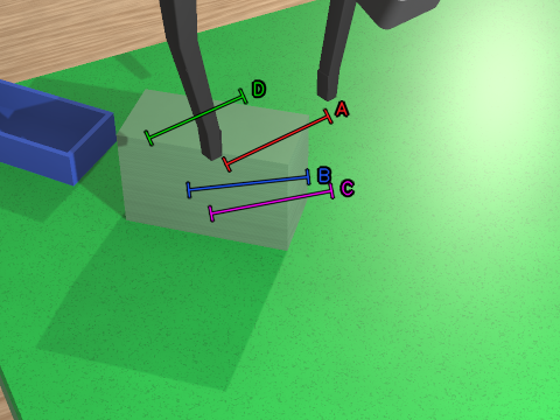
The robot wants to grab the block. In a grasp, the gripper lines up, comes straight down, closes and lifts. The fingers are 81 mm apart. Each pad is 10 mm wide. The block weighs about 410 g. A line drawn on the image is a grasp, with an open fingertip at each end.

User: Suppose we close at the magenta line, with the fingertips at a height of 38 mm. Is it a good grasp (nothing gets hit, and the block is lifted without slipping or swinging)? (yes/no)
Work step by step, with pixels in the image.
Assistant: Open fingertips: (211, 213) and (331, 190)
Way in: clear.
The fingers overlap it by 36 mm from their tips.
They meet a corner or a slope.
That's too steep for friction to hold.
Answer: no
